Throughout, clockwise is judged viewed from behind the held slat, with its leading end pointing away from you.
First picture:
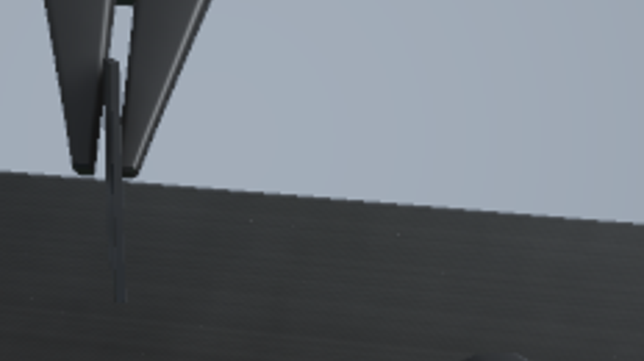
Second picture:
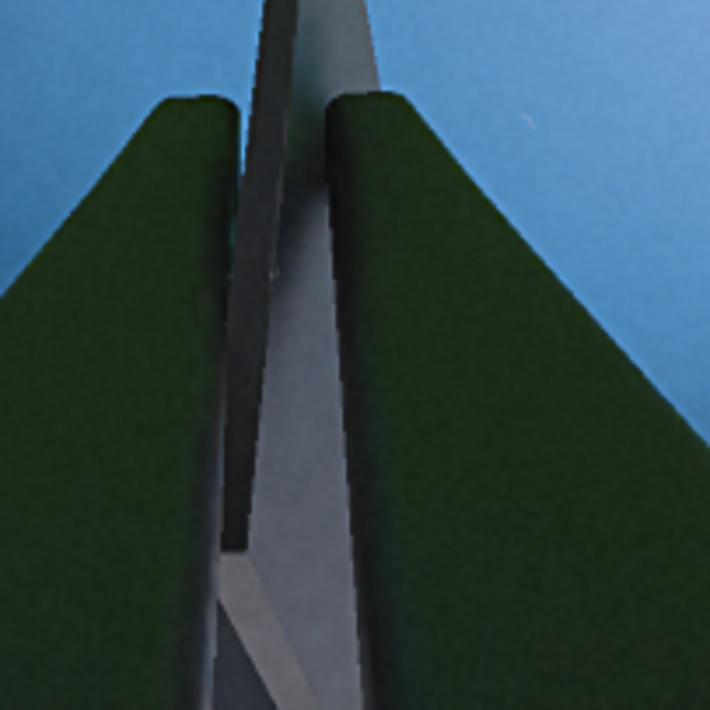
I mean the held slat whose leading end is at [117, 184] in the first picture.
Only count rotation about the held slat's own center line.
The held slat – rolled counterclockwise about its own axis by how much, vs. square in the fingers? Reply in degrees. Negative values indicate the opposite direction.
-5.1

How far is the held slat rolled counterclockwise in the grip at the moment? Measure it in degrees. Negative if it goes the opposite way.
-5.1
